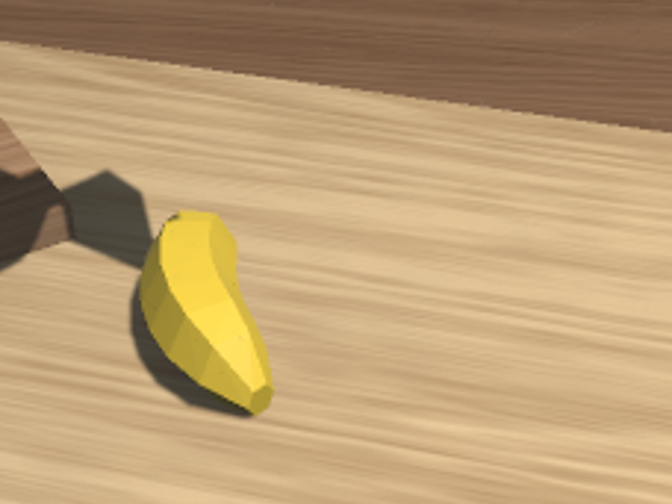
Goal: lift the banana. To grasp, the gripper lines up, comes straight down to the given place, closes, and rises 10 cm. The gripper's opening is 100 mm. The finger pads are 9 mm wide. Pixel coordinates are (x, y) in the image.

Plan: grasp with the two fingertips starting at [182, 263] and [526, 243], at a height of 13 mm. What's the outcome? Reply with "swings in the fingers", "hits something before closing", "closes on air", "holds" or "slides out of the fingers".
hits something before closing
